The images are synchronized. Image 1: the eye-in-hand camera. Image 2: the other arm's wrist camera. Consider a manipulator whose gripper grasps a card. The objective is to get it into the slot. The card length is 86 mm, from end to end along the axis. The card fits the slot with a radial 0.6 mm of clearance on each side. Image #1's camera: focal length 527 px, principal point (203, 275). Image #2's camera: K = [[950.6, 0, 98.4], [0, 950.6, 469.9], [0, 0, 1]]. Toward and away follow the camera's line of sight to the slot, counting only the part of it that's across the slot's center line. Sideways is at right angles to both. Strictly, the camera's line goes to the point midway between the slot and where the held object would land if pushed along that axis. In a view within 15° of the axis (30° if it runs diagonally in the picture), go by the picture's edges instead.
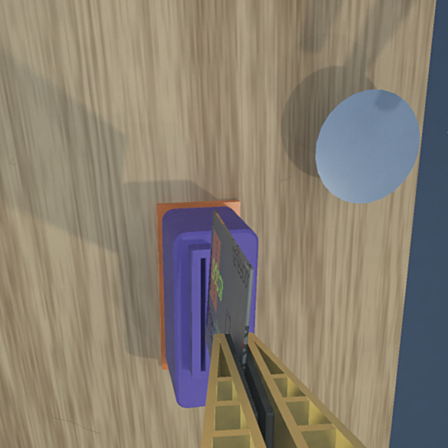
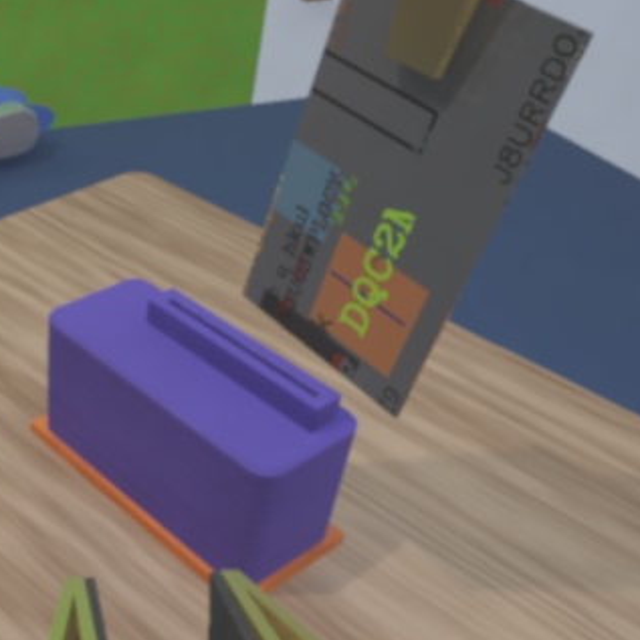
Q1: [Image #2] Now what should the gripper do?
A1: Swing the card's rear end 8° left, pivoting on its leading end. Roll it 4° counterclockwise, as seen from its rear end. Shift the card 19 mm left and 15 mm farther from the camera. Then guide it straight in.
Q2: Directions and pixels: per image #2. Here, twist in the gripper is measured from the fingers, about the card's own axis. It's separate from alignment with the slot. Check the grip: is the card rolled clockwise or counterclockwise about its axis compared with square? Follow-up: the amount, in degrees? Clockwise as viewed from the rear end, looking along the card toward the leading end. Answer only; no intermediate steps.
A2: clockwise, 4°
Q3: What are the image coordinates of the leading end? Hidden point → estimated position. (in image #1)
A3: (209, 275)
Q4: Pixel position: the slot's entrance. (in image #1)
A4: (203, 317)
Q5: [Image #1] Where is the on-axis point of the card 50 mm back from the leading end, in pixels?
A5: (225, 320)
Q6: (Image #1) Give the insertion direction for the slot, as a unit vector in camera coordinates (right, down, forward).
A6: [-0.19, -0.37, 0.91]
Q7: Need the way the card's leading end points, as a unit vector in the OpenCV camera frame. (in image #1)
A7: [-0.08, -0.28, 0.96]
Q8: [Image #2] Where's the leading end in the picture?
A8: (314, 352)
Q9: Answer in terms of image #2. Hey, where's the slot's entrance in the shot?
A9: (239, 343)
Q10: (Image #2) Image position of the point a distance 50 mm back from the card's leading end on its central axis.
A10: (394, 160)
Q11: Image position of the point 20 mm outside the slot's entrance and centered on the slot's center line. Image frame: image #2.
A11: (250, 278)
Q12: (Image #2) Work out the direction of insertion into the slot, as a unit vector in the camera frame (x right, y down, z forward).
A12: [-0.04, 0.74, 0.67]
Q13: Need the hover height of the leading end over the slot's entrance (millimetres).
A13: 11 mm
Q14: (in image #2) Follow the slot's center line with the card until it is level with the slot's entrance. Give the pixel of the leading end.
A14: (306, 388)
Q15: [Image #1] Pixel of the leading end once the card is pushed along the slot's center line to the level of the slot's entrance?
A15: (204, 266)
